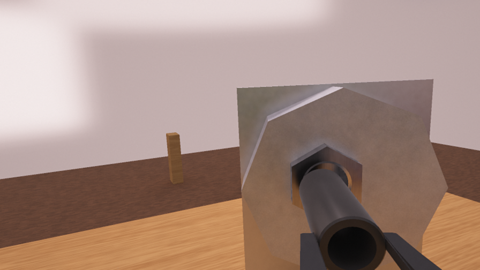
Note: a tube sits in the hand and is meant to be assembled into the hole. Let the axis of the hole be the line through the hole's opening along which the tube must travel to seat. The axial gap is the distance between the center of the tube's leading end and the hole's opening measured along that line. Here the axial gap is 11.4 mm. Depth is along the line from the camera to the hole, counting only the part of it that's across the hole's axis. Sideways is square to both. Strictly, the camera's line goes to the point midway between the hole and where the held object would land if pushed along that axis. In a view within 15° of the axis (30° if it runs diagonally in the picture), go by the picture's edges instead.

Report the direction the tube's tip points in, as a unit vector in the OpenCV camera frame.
[0.08, -0.18, 0.98]

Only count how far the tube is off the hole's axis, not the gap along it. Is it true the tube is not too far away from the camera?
Yes

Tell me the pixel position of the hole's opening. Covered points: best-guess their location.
(326, 184)

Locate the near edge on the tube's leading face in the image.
(310, 171)

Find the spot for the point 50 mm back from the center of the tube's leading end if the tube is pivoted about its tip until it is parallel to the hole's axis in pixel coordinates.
(339, 223)

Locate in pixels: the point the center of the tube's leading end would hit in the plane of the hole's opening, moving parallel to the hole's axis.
(318, 184)

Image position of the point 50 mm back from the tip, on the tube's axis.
(339, 223)

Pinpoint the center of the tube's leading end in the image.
(321, 190)
